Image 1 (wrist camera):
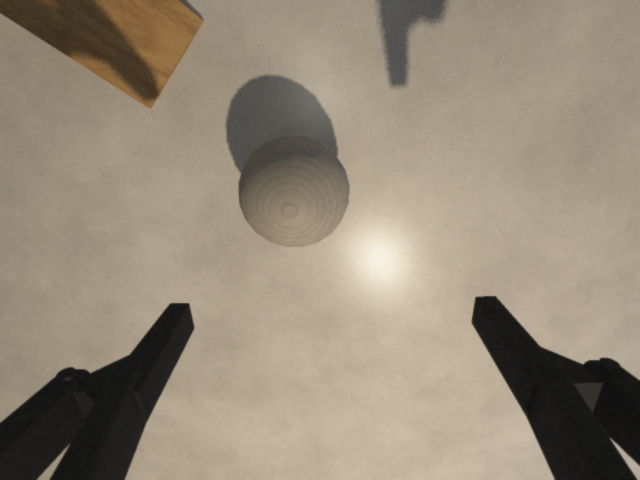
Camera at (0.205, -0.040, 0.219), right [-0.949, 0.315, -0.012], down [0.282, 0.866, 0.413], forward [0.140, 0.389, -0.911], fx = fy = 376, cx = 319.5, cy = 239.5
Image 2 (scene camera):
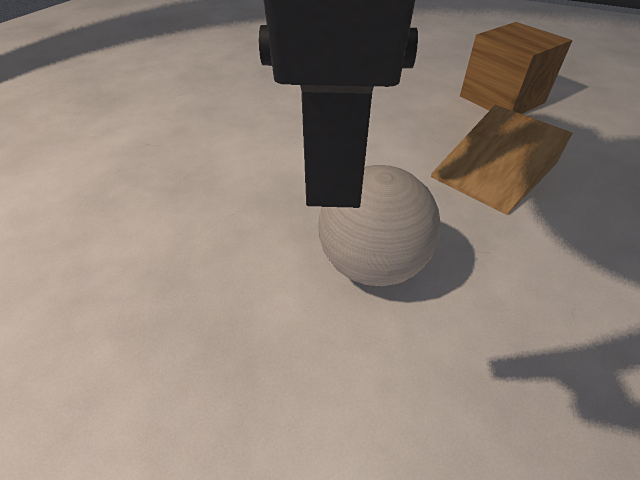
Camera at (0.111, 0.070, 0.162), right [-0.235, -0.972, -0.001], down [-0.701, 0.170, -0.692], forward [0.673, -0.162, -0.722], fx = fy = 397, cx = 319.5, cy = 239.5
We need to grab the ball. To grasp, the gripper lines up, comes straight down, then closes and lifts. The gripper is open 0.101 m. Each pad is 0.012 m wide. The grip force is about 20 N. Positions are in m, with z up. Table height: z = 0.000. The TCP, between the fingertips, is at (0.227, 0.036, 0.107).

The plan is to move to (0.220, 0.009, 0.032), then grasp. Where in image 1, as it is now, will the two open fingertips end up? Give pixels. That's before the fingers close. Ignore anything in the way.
(228, 183) and (426, 177)

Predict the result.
It's held firmly, and lifts cleanly.

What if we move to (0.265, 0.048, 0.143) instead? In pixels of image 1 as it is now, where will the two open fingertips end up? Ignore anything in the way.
(56, 452) and (393, 448)

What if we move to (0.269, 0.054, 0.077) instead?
(149, 331) and (366, 327)

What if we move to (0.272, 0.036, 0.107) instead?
(86, 346) and (352, 340)

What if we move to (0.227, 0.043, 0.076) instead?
(221, 288) and (450, 282)

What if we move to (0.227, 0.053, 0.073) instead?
(231, 302) and (452, 297)

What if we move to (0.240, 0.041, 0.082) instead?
(188, 298) and (423, 293)

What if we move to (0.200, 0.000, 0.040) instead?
(255, 158) and (469, 152)

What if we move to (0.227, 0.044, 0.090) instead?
(213, 306) and (461, 301)
